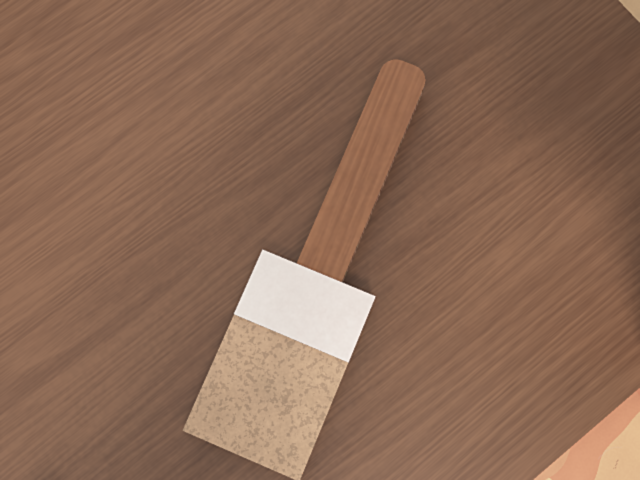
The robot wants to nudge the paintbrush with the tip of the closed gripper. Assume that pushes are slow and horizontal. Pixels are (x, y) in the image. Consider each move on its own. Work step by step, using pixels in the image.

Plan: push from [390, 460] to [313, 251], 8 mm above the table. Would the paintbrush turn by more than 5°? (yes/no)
Center of mass: [313, 288]
Looking along the push, its line passes 5 mm right of the center of mass.
The fingertip meets that side 47° from head-on, so it slides along it, and the force ends up near the center of mass.
Answer: no

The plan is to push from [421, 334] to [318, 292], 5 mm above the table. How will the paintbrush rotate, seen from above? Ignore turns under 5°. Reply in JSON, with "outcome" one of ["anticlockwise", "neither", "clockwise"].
Center of mass: [313, 288]
The line of the push goes through the center of mass.
That leaves almost no lever to turn it.
Answer: {"outcome": "neither"}
